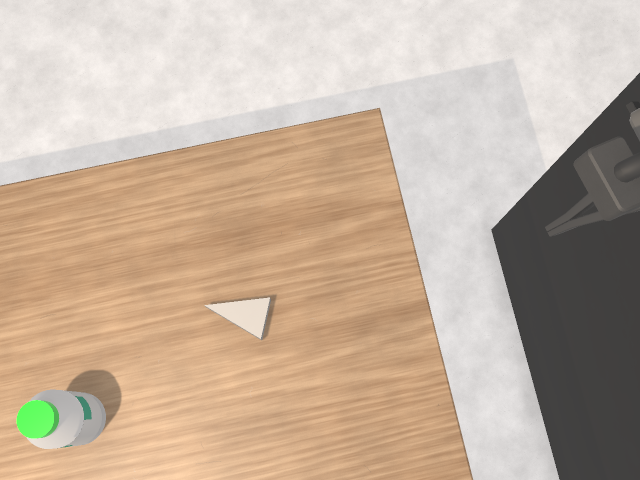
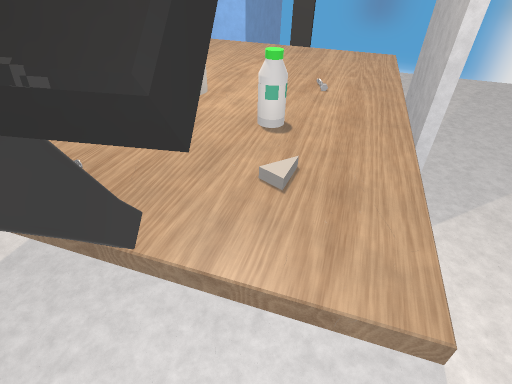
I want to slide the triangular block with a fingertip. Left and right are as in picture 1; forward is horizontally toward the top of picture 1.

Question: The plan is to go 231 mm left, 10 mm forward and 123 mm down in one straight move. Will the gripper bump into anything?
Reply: No
